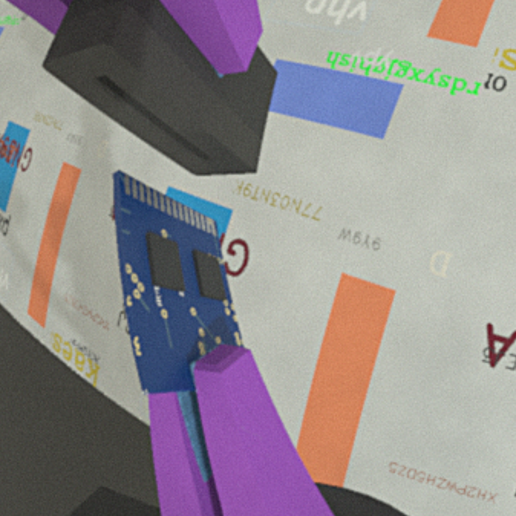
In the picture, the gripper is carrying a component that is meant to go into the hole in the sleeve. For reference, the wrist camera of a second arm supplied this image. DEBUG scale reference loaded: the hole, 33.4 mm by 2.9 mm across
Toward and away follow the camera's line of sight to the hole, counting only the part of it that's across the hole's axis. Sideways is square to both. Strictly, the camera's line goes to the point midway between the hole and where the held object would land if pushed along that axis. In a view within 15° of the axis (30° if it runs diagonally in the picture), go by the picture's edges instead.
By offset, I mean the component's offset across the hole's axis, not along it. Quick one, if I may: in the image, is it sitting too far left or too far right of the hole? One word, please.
right
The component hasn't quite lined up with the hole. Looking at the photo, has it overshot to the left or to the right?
It has overshot to the right.
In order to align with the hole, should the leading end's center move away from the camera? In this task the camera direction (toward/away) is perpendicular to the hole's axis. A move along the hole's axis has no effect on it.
No
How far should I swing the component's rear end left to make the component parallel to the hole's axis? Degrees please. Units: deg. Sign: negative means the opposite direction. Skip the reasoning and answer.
16
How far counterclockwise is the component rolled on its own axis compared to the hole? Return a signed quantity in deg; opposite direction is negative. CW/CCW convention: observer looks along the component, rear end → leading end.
0
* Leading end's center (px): x=170, y=199
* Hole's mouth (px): x=160, y=126
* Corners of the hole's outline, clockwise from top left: x=93, y=80, x=105, y=77, x=214, y=162, x=203, y=162
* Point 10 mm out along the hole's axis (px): x=146, y=181
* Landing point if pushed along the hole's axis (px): x=179, y=154
